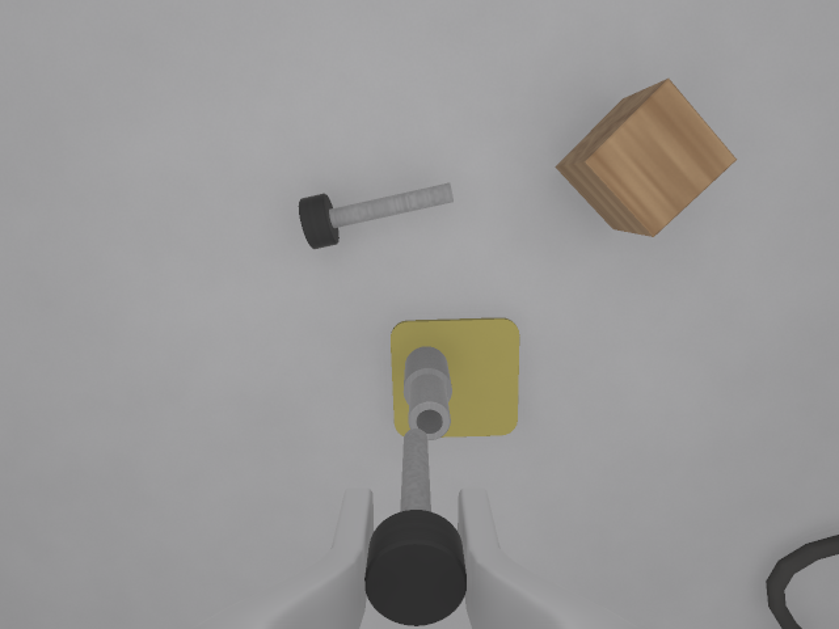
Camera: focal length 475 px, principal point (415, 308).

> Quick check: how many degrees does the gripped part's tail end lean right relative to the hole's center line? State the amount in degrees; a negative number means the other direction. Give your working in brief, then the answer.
Tip at (415, 439)
50 mm back along its center line: (415, 583)
If it were straight, that would be at (415, 586)
The difference has a component of 0.4 px right
At about 5.81 px/mm, that's 0.4 / 5.81 = 0.1 mm
Its tail end leans asin(0.1 / 50) = 0° that way
Final answer: 0
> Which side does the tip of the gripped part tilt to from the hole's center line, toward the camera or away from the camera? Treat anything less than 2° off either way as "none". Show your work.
Tip at (415, 439)
50 mm back along its center line: (415, 583)
If it were straight, that would be at (415, 586)
The difference has a component of 3.1 px toward the camera
At about 4.82 px/mm, that's 3.1 / 4.82 = 0.6 mm
Its tail end leans asin(0.6 / 50) = 1° that way, so its tip points away from the camera
Final answer: none
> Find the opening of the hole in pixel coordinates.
(429, 421)
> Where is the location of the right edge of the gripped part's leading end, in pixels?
(427, 439)
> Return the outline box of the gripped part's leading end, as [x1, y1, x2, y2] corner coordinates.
[403, 428, 427, 450]
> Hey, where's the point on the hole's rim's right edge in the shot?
(442, 421)
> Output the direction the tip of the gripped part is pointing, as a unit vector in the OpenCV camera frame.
[0.00, -0.23, 0.97]
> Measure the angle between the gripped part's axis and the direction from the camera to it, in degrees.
29
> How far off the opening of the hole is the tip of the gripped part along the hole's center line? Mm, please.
8.8 mm
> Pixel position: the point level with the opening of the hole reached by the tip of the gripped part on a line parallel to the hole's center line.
(415, 424)
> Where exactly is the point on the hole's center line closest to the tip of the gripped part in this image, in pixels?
(430, 436)
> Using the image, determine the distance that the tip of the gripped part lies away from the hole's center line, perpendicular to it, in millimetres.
4.2
